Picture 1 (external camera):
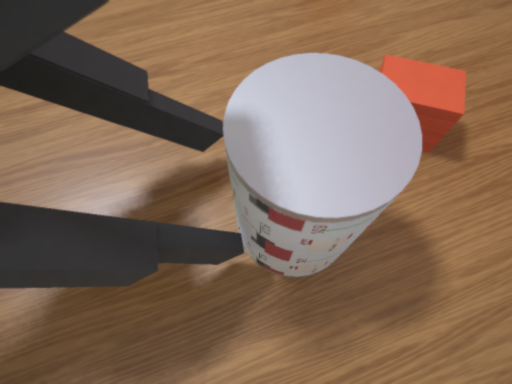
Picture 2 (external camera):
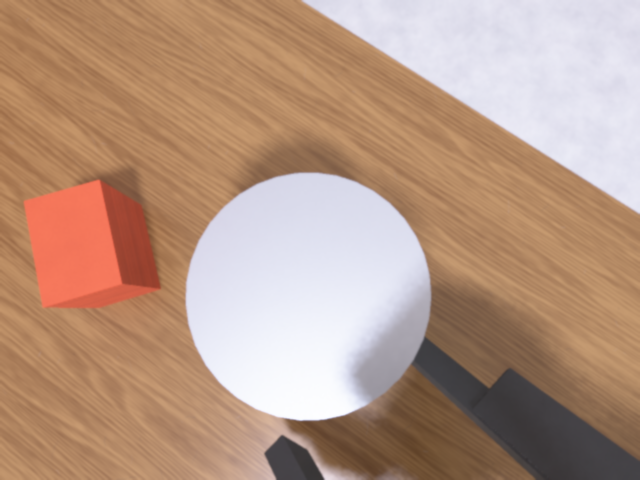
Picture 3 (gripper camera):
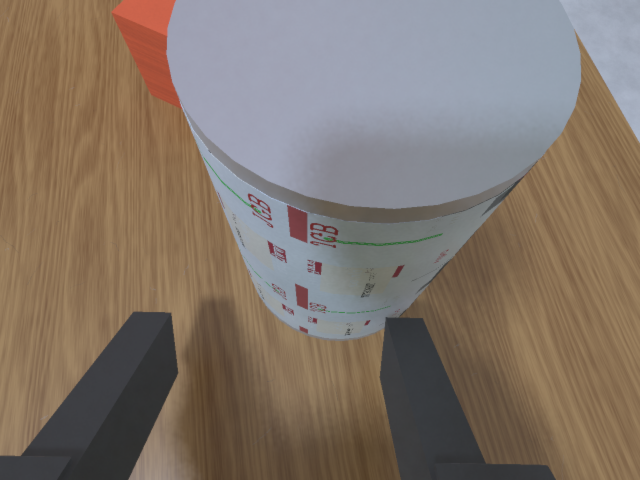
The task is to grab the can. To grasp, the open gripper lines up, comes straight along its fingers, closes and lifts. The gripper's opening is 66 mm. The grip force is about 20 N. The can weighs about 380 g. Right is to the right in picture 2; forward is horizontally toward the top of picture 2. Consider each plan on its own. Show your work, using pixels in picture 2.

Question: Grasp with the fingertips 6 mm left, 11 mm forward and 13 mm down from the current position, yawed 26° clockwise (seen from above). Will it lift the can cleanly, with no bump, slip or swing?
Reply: Open fingertips: (270, 383) and (389, 343)
Their height above the table: 15 mm
Way in: clear.
The fingers overlap it by 14 mm from their tips.
They meet a corner or a slope.
That's too steep for friction to hold.
Answer: No.

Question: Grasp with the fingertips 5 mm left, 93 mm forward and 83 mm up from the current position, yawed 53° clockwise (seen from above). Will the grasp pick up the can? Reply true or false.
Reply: Open fingertips: (240, 123) and (442, 155)
Their height above the table: 111 mm
Way in: clear.
The fingers overlap it by 10 mm from their tips.
They meet a corner or a slope.
That's too steep for friction to hold.
Answer: false
